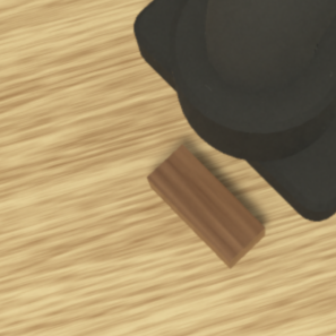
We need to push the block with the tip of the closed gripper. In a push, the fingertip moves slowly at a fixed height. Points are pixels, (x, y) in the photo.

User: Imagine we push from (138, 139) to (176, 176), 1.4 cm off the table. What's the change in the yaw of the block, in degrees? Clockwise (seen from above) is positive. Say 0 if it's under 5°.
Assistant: 0
